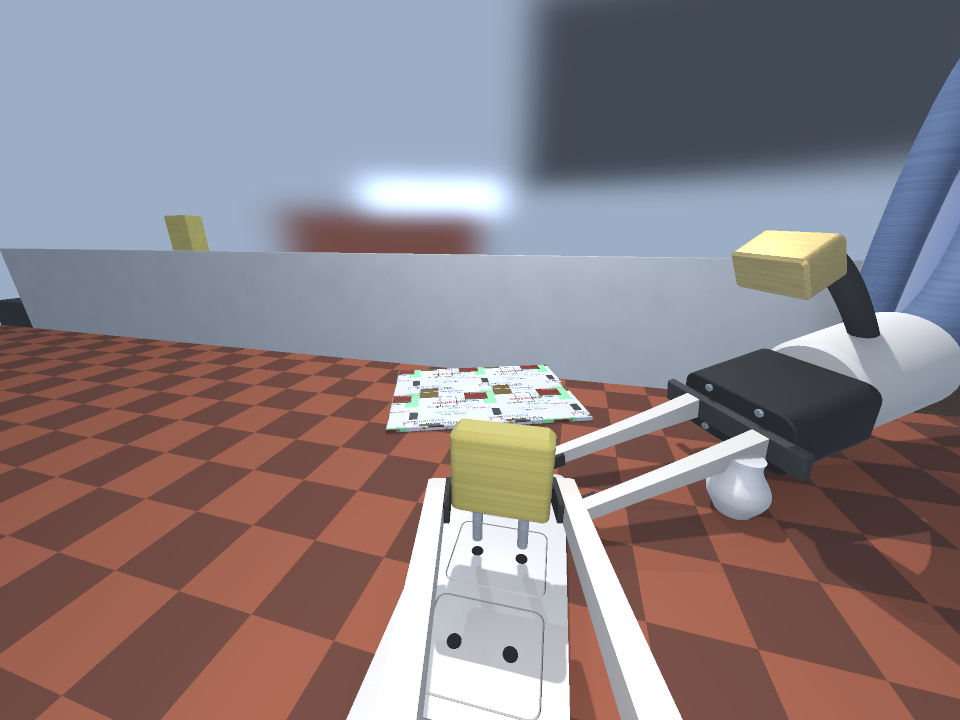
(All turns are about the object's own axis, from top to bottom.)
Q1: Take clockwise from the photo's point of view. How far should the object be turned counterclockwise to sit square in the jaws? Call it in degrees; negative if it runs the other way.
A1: 12.5
